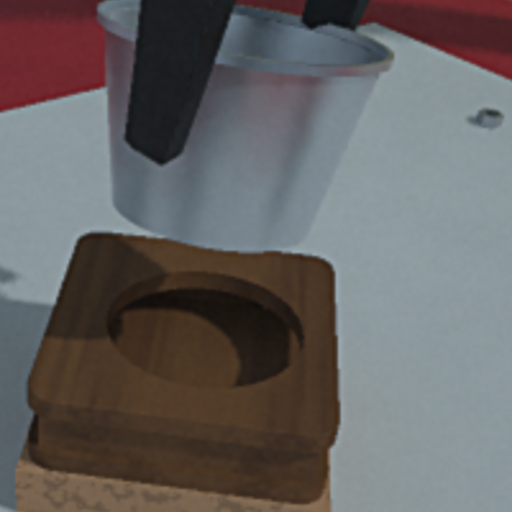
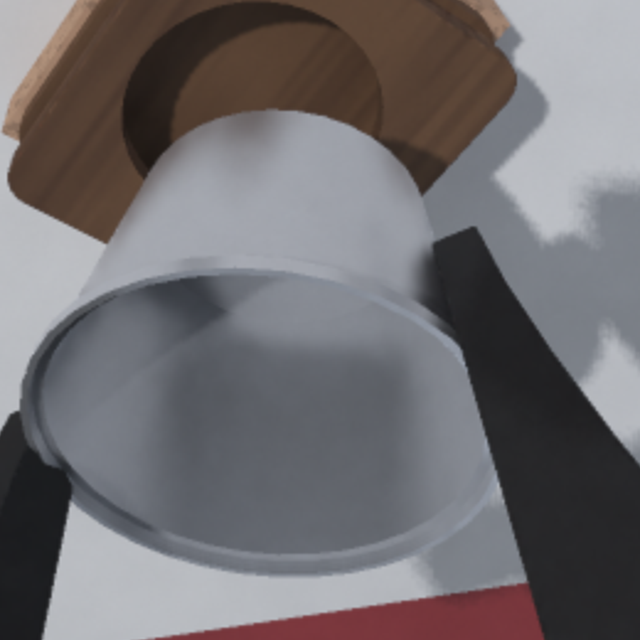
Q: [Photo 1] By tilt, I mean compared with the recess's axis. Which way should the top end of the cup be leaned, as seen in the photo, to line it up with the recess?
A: Left
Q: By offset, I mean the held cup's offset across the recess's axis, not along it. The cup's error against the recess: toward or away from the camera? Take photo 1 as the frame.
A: Toward
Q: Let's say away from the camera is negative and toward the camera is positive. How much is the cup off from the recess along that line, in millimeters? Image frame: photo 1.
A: +1.7 mm
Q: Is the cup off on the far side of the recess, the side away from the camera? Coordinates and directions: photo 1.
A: No
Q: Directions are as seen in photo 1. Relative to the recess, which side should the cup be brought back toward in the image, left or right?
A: Right
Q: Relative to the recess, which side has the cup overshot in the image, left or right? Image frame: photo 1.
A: Left
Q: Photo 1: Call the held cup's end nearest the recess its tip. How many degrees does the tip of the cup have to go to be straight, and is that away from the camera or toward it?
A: 10°, away from the camera
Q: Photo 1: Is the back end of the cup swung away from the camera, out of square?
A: Yes
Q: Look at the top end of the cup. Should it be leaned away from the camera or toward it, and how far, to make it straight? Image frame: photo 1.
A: Toward the camera, 10 degrees
